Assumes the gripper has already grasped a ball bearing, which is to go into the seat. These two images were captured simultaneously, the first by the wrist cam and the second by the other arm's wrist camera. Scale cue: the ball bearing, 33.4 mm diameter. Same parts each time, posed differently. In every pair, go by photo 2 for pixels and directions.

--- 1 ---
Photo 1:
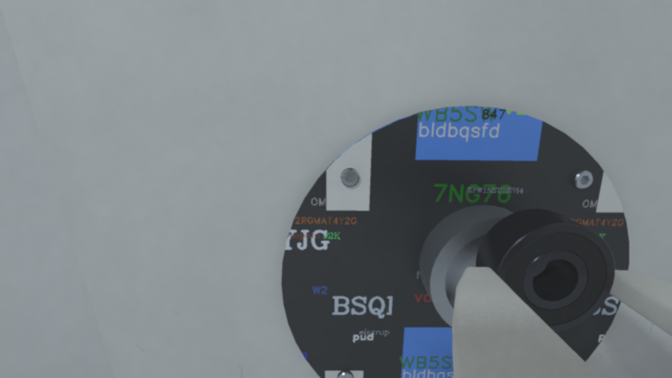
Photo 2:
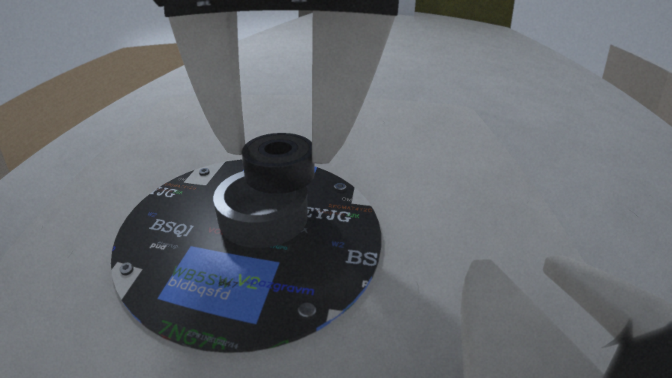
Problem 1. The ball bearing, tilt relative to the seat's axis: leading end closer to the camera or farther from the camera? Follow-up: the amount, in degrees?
0°
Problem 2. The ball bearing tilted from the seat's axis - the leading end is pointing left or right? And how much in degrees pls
0°
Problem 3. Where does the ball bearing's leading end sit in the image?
(279, 173)
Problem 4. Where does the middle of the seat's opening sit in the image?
(259, 192)
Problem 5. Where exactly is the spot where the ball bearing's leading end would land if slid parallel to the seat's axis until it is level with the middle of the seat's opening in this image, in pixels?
(280, 182)

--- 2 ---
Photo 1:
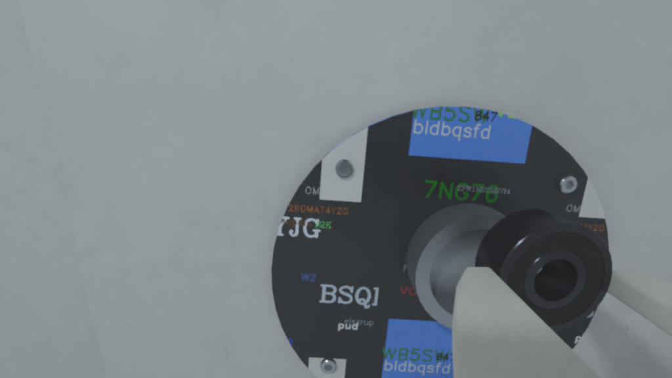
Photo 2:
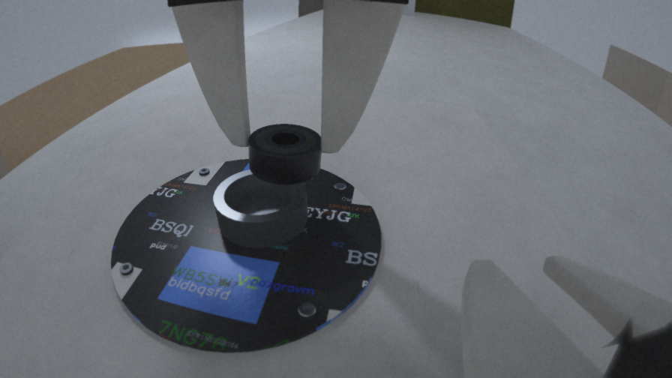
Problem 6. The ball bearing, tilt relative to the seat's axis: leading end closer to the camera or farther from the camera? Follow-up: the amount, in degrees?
1° farther
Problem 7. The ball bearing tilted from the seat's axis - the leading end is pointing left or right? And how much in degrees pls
3° left
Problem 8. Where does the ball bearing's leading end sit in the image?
(284, 164)
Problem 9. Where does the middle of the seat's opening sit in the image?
(259, 192)
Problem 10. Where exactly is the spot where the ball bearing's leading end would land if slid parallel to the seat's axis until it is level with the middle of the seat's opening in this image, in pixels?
(285, 181)

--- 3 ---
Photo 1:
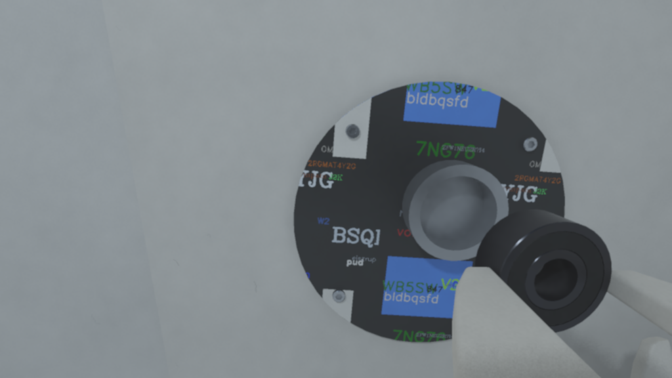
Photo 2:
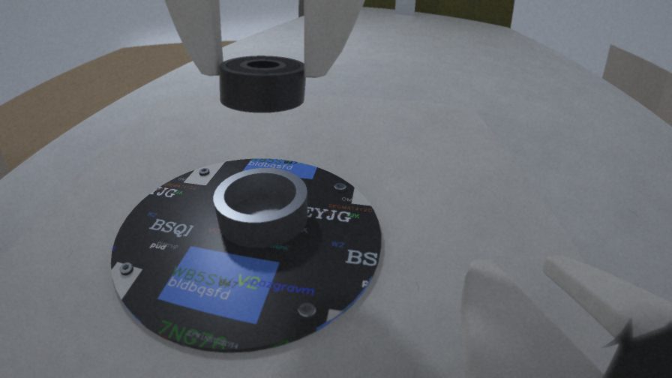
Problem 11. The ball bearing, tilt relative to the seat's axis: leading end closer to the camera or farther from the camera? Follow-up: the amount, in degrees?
0°
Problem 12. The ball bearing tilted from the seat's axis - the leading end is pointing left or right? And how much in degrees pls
4° left
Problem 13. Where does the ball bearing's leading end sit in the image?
(262, 97)
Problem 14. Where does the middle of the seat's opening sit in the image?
(259, 192)
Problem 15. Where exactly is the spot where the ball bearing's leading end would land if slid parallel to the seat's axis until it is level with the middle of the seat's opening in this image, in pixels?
(269, 194)

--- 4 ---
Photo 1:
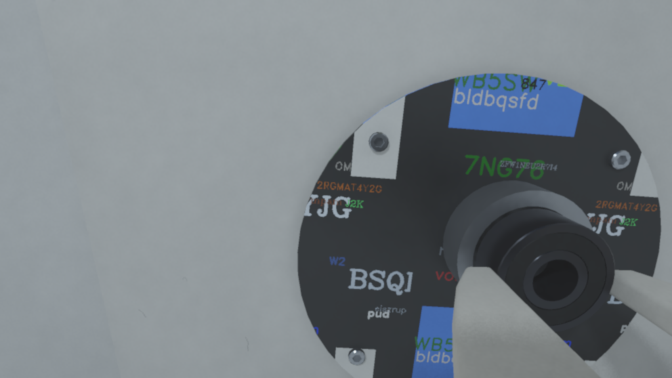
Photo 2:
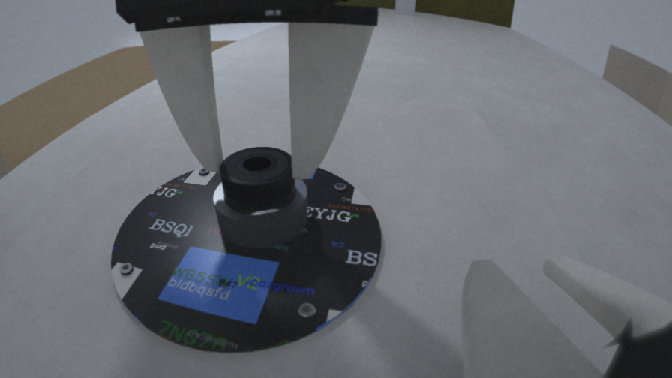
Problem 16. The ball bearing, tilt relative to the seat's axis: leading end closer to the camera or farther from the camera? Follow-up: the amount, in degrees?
0°
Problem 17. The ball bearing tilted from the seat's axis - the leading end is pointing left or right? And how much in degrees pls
0°
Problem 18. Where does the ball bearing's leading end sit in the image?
(259, 189)
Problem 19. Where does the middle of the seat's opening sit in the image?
(259, 192)
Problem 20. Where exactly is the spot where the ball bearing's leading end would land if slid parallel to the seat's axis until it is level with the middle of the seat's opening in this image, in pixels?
(259, 192)

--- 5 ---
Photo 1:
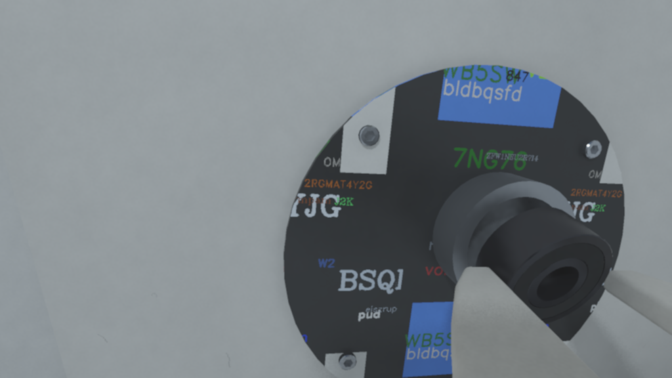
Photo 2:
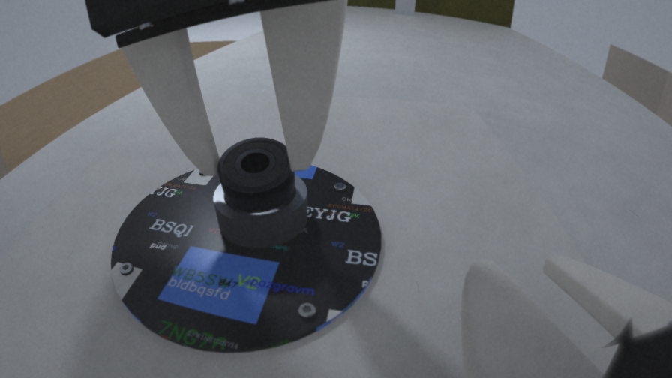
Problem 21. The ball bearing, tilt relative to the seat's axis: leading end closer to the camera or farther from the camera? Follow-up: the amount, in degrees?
15° farther
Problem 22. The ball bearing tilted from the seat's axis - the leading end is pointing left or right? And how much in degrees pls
3° right
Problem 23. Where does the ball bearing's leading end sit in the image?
(258, 183)
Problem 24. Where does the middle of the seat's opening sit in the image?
(259, 192)
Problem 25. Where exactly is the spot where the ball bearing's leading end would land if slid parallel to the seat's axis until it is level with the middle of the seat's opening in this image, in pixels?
(259, 191)
